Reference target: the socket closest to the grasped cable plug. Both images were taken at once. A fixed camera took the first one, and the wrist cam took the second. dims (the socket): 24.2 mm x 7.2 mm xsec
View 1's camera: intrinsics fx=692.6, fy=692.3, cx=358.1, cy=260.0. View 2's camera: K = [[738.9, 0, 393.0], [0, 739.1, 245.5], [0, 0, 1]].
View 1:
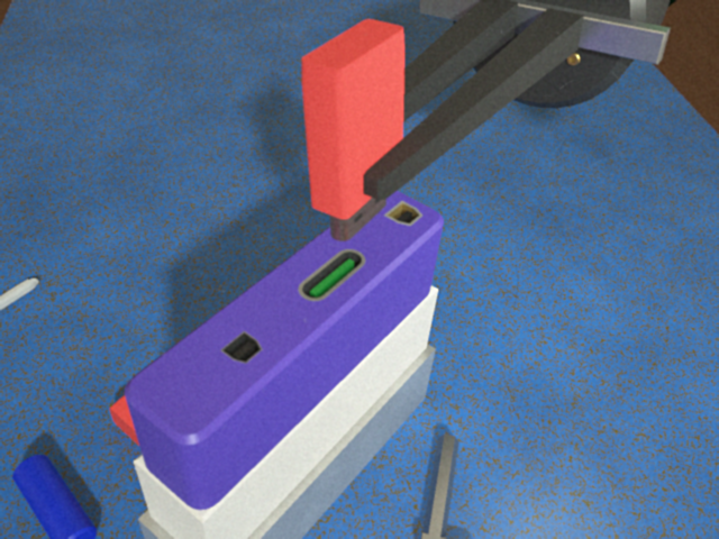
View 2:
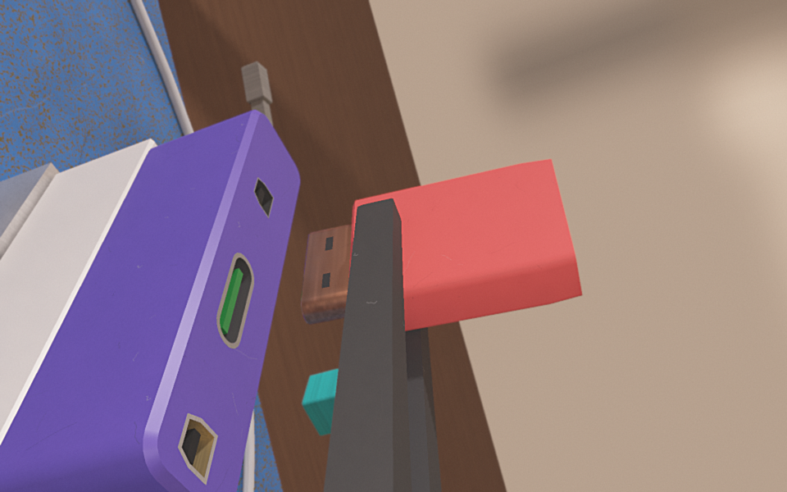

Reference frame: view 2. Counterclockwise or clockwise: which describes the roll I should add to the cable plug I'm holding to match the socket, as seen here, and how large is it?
Clockwise, 4.4°.

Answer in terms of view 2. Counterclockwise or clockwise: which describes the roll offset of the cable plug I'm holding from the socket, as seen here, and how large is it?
Counterclockwise, 4.4°.

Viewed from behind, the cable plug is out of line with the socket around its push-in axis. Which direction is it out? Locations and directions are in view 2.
Counterclockwise

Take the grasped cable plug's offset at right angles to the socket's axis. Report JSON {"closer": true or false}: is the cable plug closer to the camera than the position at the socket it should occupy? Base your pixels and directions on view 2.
{"closer": true}

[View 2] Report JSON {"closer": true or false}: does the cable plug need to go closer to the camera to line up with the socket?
{"closer": false}

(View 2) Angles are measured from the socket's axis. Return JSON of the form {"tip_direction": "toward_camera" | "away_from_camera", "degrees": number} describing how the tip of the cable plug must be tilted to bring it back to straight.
{"tip_direction": "away_from_camera", "degrees": 3.9}

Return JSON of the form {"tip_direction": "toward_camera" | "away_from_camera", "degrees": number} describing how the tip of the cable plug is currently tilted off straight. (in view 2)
{"tip_direction": "toward_camera", "degrees": 3.9}

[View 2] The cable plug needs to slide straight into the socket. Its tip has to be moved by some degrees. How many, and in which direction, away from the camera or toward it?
3.9 degrees, away from the camera.

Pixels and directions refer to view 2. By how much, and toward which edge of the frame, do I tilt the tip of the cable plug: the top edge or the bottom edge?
4.7° toward the bottom edge

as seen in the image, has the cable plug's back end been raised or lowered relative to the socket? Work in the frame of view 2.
it's been lowered.

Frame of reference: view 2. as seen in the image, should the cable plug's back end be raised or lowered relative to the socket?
it should be raised.
